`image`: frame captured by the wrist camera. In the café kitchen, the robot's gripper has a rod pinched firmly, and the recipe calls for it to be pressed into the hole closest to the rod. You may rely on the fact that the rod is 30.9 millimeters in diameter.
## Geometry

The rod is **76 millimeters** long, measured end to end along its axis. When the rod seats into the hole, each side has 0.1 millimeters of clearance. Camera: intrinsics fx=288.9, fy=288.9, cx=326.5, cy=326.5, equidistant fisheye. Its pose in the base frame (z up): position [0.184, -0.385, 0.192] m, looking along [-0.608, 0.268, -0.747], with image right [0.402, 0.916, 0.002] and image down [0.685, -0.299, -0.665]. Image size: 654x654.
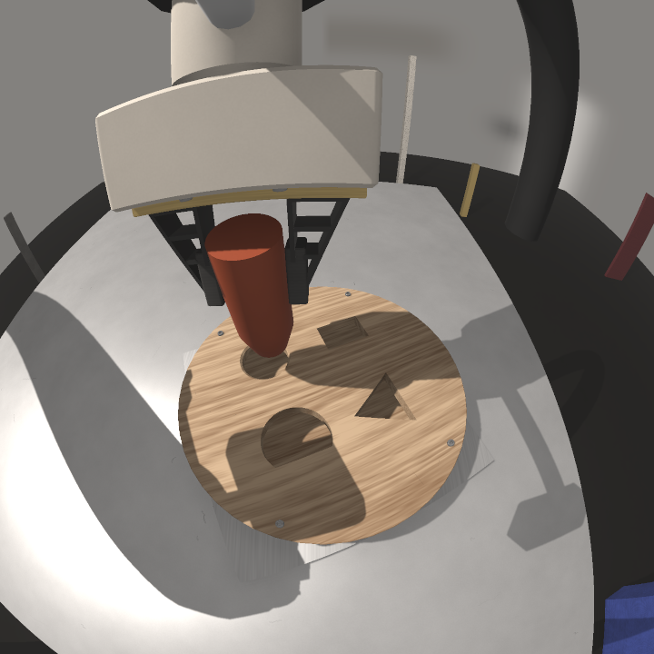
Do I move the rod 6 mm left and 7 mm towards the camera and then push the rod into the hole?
No. That move goes the wrong way. Swing the rod's back end 5.9° away from the camera, pivoting on its tip. Shift the rod 6 mm left and 7 mm away from the camera. Then guide it straight in.
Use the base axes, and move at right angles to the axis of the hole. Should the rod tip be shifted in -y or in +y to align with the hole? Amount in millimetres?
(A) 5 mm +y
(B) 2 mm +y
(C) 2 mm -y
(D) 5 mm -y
D
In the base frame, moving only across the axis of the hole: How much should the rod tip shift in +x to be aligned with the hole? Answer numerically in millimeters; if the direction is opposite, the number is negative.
-7
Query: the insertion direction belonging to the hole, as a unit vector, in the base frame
[0.00, 0.00, -1.00]
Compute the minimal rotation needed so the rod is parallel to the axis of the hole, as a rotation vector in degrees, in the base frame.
[-2, -6, 0]
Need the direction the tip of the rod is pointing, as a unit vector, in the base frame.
[-0.10, 0.03, -0.99]
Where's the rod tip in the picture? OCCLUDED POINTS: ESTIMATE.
(270, 342)
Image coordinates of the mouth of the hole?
(264, 358)
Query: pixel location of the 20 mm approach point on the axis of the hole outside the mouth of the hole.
(259, 338)
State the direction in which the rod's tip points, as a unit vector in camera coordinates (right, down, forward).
[-0.01, 0.58, 0.81]
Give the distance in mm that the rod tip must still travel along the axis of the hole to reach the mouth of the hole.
22 mm
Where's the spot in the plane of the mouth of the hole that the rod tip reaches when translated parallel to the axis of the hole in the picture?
(275, 363)
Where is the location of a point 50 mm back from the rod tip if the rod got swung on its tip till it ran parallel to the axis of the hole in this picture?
(255, 273)
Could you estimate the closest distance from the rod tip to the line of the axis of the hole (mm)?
9 mm
